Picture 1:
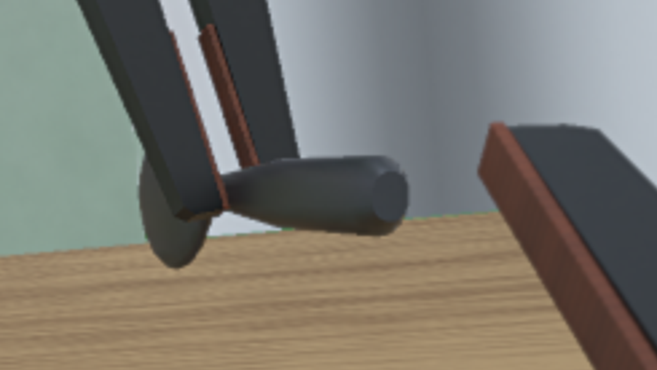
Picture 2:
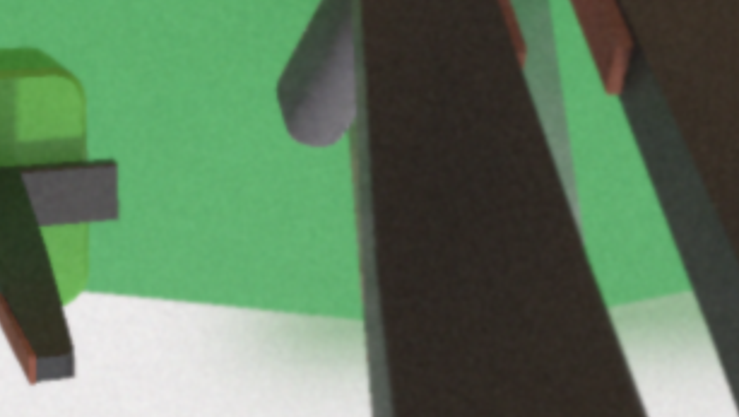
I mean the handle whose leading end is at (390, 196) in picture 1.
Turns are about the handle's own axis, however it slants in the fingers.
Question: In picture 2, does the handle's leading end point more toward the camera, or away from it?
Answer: Away
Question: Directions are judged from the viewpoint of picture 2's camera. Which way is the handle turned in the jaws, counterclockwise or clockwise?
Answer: Counterclockwise
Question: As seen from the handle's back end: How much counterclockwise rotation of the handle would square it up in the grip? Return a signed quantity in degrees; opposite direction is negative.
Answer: -9.9
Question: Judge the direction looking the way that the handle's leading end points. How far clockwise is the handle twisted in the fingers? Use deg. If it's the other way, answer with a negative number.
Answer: -9.9
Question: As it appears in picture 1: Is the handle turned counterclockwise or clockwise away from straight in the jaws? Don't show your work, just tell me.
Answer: Clockwise
